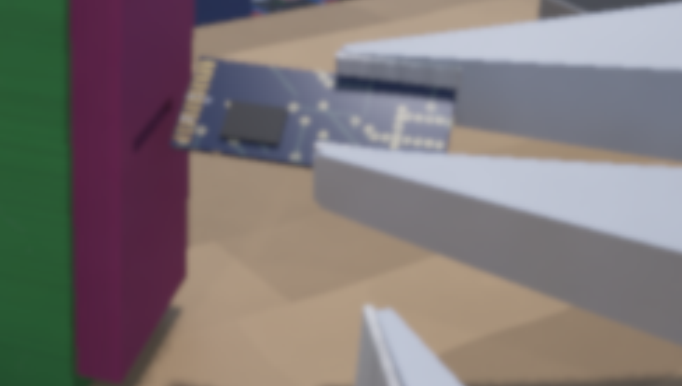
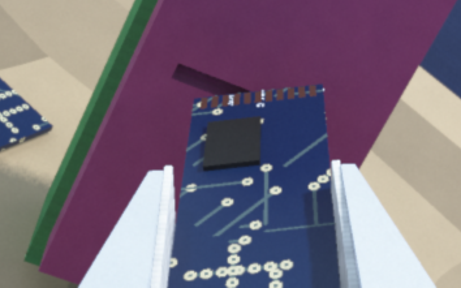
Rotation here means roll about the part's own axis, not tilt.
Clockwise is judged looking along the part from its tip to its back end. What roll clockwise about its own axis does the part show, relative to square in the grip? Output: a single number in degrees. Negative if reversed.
+7

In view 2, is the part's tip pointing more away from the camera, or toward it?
Away

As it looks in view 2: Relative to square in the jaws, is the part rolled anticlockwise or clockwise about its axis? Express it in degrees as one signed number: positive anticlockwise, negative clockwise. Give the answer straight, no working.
+7
